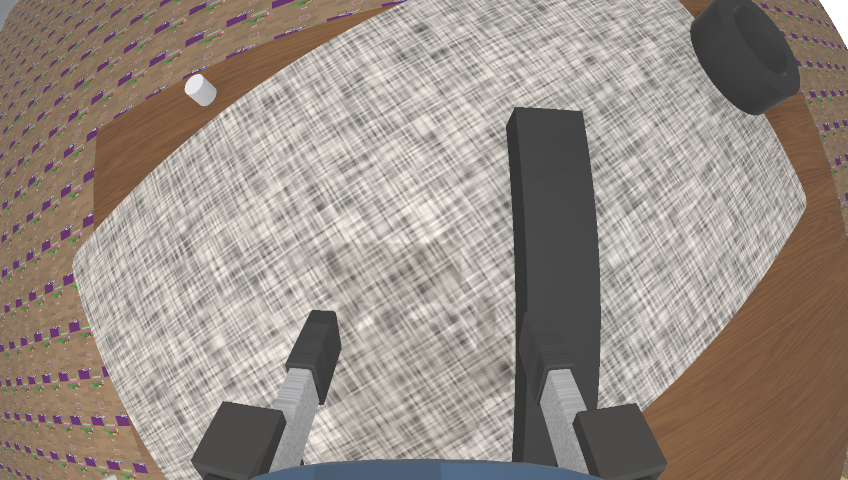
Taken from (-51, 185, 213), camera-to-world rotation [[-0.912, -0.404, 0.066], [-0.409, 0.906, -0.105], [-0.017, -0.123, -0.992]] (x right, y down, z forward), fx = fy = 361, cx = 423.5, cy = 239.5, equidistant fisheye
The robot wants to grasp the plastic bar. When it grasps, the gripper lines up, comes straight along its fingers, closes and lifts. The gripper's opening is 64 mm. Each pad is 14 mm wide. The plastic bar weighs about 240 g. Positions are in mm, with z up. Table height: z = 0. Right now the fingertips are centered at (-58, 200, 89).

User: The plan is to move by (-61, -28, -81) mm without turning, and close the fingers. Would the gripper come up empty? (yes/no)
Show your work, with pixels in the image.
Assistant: Open fingertips: (492, 312) and (593, 308)
Their height above the table: 8 mm
Way in: clear.
The fingers overlap it by 27 mm from their tips.
Width at the pads: 43 mm
Once gripped, the pads press on it head-on.
Weight: about 240 g
Center of mass: (556, 302)
The pads can hold that.
Answer: no

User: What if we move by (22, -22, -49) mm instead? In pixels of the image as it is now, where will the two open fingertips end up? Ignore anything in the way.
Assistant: (341, 258) and (472, 259)

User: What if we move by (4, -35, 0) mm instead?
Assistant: (370, 236) and (549, 237)

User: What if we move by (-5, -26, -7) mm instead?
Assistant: (383, 269) and (552, 269)

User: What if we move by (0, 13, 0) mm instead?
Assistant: (325, 362) and (505, 364)

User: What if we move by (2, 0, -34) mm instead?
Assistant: (354, 319) and (498, 320)

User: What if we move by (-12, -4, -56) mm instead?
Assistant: (391, 320) and (517, 319)

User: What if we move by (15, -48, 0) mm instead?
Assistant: (357, 189) and (532, 190)

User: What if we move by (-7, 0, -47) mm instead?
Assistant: (375, 324) and (508, 324)
